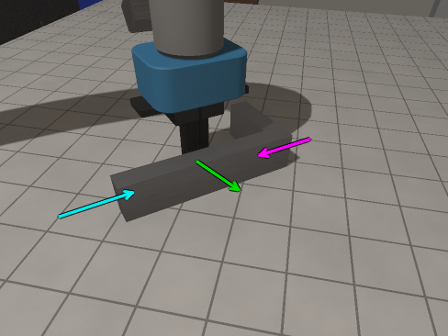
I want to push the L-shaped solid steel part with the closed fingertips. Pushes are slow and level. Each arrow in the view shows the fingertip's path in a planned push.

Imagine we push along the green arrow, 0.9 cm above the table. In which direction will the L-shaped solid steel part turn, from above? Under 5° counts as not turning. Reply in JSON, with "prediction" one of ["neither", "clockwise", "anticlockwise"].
{"prediction": "anticlockwise"}
